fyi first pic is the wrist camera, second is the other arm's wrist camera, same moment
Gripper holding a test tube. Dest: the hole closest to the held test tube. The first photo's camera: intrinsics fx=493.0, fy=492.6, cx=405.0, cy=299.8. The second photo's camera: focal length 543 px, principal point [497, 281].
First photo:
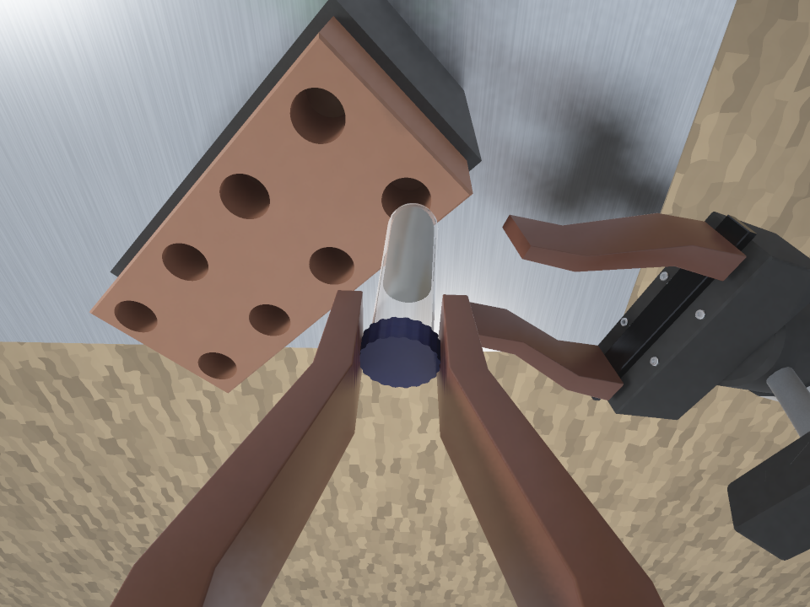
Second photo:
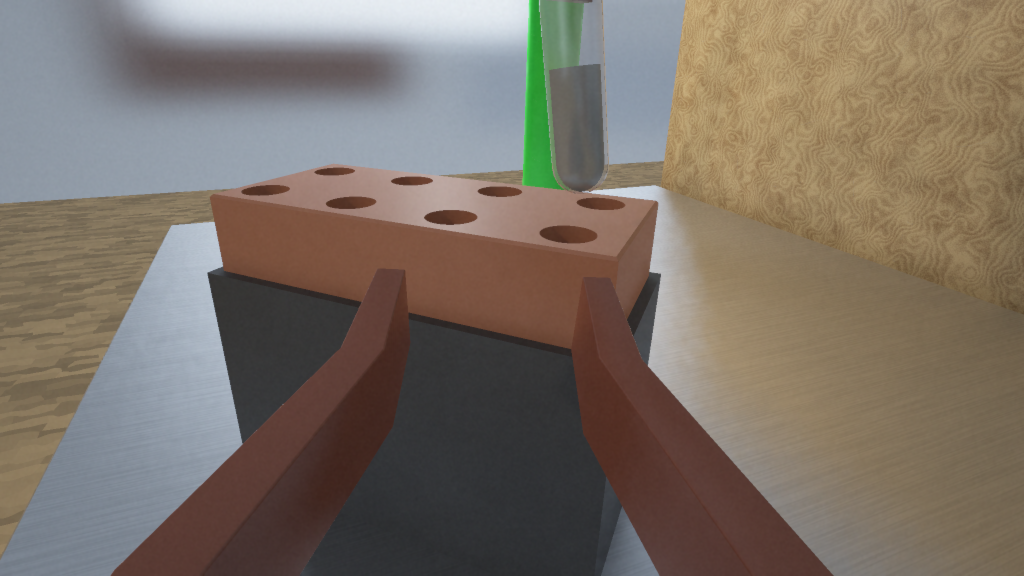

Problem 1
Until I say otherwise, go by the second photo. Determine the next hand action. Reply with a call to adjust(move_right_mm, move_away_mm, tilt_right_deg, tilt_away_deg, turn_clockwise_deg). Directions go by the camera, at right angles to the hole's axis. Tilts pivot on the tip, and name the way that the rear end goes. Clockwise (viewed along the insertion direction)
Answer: adjust(-3.4, 1.7, 8, 1, 0)
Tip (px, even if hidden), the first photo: [414, 214]
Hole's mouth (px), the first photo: [406, 201]
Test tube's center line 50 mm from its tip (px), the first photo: [404, 315]
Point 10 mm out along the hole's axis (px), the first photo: [405, 213]
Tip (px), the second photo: [581, 192]
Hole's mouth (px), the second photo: [568, 234]
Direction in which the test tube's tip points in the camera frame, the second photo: [0.12, 0.91, 0.39]
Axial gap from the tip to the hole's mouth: 14.6 mm
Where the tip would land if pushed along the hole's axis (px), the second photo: [578, 236]
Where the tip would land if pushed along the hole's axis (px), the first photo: [414, 196]
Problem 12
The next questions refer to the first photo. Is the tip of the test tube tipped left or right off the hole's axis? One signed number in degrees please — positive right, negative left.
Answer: +2.6
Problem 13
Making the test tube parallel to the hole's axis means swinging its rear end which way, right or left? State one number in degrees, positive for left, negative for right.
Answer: -2.6
